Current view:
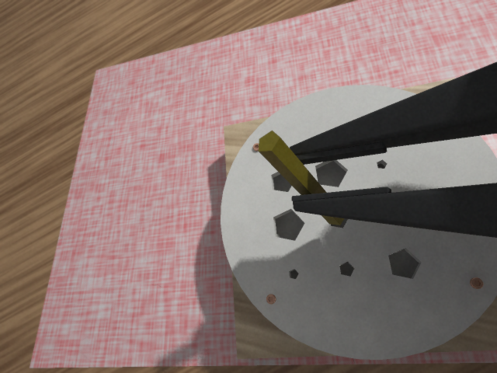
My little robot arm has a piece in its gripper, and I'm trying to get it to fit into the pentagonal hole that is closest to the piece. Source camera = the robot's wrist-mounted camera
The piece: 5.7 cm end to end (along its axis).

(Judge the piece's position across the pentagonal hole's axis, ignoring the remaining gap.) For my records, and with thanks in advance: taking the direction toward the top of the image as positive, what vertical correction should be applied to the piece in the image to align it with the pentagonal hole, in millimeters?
+2.0 mm
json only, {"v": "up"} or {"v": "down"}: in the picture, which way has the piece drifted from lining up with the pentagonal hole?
{"v": "down"}
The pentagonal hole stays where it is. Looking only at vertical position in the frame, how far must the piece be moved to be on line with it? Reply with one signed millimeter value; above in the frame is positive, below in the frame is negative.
+2.0 mm
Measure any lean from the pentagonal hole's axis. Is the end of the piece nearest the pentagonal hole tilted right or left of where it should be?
right
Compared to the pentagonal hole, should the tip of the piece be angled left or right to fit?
Left.
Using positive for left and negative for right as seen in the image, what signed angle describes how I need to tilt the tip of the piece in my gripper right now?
18°
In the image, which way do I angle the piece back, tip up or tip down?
Tip up
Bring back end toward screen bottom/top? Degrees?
Toward screen bottom, 13°
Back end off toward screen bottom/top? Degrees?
Toward screen top, 13°
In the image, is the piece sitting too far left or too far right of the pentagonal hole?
Left
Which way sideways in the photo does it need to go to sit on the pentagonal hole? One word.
right
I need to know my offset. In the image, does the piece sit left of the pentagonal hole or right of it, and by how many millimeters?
Left of it, 0.7 mm
